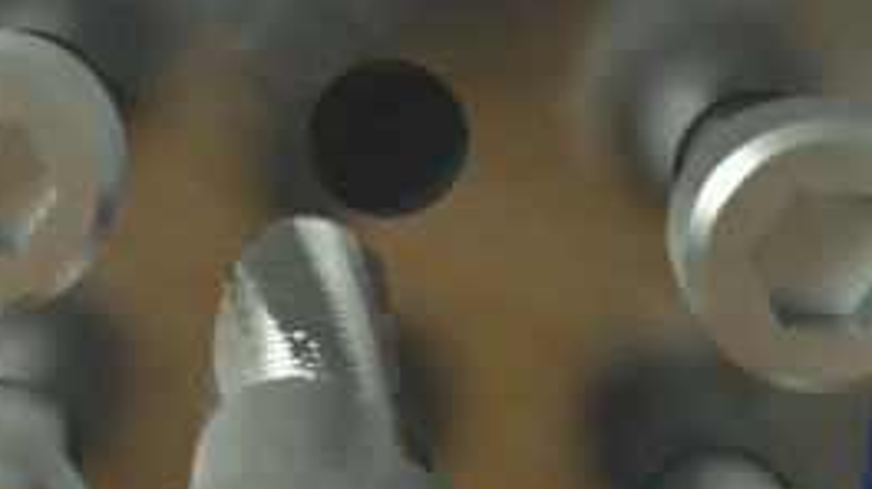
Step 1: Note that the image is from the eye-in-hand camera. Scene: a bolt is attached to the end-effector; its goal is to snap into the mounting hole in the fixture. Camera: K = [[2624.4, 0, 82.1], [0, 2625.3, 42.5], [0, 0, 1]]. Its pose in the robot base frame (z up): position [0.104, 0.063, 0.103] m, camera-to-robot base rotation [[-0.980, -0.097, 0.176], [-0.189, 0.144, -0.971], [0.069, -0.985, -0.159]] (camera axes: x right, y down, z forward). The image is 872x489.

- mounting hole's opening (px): [387, 139]
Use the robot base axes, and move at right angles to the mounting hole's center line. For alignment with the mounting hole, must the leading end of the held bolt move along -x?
yes
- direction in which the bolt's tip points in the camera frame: [0.09, -0.16, 0.98]
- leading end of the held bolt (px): [306, 294]
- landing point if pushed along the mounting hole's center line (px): [307, 230]
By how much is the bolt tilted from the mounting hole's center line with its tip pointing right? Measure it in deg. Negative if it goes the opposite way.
0.4
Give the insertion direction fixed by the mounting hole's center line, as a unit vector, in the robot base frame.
[0.10, -0.99, 0.00]
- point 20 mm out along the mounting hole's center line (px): [394, 192]
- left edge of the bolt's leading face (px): [224, 292]
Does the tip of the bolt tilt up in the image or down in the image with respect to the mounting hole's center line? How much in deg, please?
up, 0.4°
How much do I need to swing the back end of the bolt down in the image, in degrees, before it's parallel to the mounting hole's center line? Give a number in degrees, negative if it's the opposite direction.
-0.4
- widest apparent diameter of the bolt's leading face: 163 px
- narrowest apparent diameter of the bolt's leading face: 156 px
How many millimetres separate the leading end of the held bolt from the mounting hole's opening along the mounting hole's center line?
Hard to tell when looking along the axis: probably 13 to 35 mm. A side view would settle it.
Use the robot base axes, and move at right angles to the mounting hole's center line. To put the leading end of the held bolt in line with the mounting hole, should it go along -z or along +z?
+z
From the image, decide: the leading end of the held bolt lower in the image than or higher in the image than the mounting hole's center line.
lower
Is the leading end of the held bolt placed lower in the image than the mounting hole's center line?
yes
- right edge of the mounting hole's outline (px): [468, 140]
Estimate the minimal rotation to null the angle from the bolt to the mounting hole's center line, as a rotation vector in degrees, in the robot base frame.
[0, 0, 0]
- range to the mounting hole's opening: 20.6 cm
